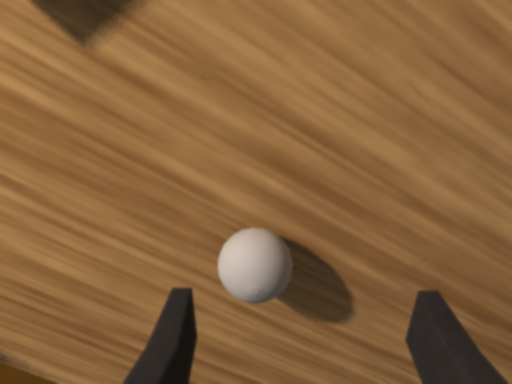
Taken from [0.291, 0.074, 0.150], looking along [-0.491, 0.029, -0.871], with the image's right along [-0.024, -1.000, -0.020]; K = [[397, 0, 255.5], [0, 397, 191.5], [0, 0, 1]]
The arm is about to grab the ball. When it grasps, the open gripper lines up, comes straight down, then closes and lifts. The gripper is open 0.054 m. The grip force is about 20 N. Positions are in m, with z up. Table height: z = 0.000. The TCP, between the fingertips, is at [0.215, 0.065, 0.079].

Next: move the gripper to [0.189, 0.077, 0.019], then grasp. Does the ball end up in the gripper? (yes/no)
yes

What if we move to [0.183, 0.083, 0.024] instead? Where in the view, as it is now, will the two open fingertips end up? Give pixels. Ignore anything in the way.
[180, 269] and [311, 270]

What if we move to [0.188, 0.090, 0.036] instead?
[153, 280] and [295, 281]

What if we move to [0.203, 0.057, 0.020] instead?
[240, 221] and [378, 222]

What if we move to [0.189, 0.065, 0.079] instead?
[204, 380] and [395, 383]
